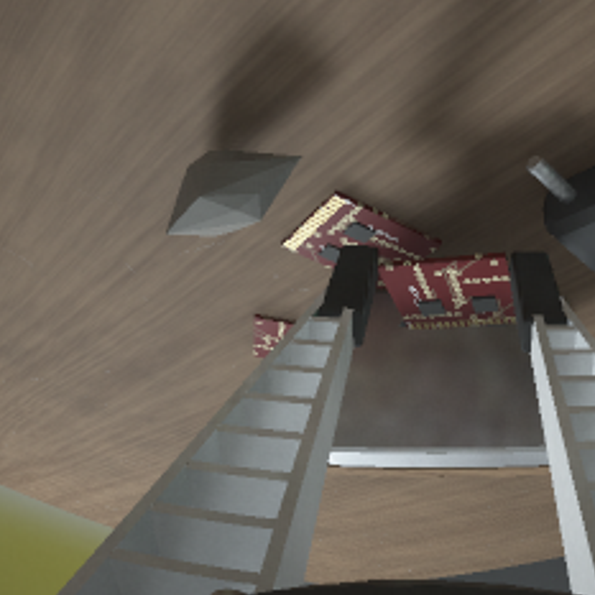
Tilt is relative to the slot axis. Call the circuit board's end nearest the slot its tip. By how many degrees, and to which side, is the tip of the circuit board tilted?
7° to the right
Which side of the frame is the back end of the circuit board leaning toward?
Left
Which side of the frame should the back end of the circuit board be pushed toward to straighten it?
Right
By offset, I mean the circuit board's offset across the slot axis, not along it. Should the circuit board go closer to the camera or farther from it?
Farther
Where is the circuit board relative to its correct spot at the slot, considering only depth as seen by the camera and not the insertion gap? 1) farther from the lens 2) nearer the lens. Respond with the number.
2
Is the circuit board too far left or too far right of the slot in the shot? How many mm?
Right, 3 mm
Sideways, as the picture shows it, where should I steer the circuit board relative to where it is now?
Further left
